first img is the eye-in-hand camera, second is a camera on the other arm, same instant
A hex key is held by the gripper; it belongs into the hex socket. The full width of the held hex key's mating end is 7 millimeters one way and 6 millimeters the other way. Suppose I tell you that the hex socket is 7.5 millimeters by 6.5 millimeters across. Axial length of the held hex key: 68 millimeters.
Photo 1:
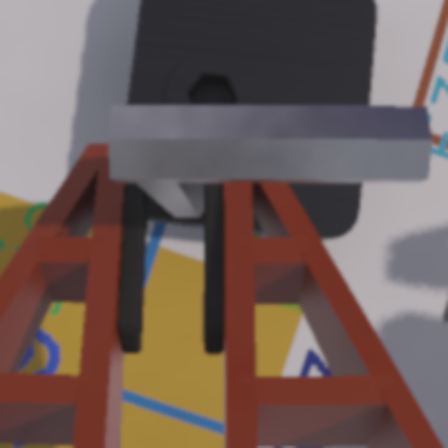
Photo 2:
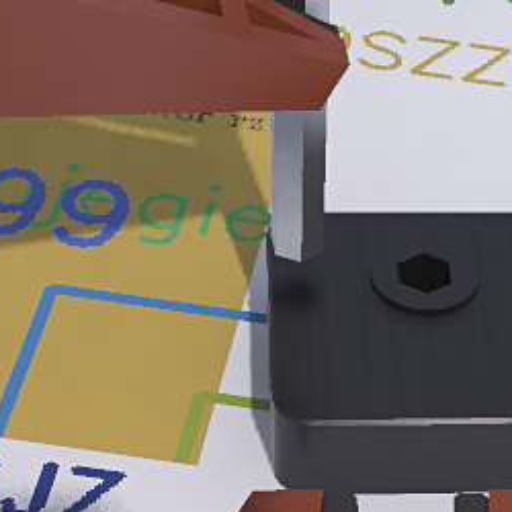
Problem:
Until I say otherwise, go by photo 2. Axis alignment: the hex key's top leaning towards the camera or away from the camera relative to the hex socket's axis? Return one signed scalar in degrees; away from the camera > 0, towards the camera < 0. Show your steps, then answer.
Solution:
If it were straight, the hex key would be seen about 48° from end-on
It's seen about 49° from end-on
Its top leans 49 - 48 = 1° away from the camera, so its tip points towards the camera
Final answer: 1
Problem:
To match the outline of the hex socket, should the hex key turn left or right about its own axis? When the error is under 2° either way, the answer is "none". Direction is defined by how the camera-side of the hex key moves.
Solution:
Left
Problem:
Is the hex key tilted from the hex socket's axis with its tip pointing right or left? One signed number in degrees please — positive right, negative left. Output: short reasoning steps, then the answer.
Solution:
Tip at [297, 246]
30 mm back along its center line: [299, 40]
If it were straight, that would be at [299, 43]
The difference has a component of 0.2 px left
At about 9.01 px/mm, that's 0.2 / 9.01 = 0.0 mm
Its top leans asin(0.0 / 30) = 0° that way
Final answer: 0
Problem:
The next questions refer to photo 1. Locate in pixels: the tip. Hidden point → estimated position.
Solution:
[187, 197]
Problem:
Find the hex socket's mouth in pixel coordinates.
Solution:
[212, 95]
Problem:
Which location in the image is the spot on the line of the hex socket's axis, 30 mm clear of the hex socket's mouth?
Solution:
[211, 54]
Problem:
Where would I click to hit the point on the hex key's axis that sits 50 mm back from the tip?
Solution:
[166, 162]
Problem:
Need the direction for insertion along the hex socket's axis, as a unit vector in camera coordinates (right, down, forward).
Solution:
[0.02, 0.09, 1.00]
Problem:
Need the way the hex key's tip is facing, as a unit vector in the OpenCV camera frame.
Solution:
[0.03, 0.09, 1.00]
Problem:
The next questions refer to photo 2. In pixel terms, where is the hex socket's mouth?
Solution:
[425, 271]
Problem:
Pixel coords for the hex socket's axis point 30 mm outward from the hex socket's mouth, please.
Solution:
[442, 74]
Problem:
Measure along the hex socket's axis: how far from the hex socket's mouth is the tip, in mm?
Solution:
2.7 mm
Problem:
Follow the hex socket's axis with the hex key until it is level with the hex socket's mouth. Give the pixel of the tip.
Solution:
[297, 261]
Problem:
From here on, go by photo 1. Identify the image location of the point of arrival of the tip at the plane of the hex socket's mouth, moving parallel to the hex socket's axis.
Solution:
[188, 198]
